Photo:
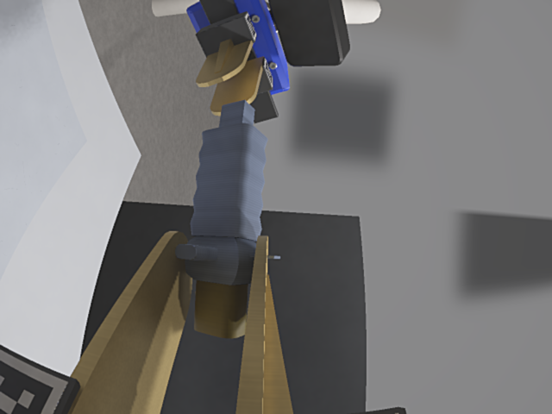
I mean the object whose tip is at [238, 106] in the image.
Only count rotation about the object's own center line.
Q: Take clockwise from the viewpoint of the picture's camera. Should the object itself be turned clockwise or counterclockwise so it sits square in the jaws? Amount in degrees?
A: clockwise, 26°

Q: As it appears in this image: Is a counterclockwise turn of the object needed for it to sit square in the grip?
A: no

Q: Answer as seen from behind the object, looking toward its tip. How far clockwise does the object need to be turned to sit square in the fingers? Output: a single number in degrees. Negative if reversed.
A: +26

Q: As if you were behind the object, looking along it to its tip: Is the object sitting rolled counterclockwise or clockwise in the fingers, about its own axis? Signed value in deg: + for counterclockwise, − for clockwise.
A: +26
